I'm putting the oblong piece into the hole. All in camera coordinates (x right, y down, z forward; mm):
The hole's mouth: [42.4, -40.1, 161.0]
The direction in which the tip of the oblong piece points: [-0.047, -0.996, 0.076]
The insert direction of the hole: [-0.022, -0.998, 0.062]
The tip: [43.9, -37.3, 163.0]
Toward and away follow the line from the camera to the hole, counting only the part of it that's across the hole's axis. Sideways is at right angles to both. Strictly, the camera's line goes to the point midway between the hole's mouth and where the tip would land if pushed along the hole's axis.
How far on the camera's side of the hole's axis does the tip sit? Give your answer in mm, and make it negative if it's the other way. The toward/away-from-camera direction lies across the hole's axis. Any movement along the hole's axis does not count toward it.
-3

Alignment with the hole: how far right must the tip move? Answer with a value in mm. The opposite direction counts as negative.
-1

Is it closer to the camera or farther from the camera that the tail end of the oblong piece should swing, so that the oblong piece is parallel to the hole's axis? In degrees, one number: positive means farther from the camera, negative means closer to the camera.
0

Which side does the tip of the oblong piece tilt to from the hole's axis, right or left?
Left
